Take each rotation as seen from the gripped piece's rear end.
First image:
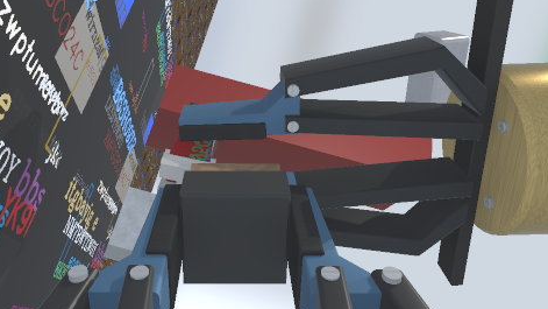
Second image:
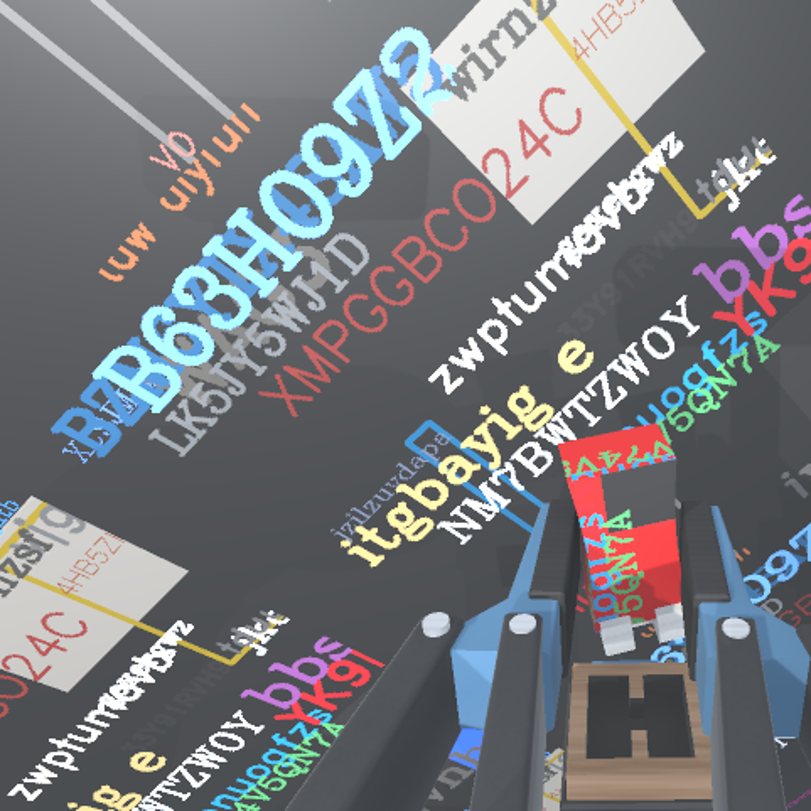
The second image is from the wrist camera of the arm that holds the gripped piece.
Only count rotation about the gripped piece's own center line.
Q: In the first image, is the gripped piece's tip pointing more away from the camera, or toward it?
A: Toward
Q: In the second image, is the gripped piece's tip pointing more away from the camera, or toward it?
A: Away
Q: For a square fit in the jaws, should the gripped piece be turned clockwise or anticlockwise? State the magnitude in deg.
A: 13.1 degrees clockwise
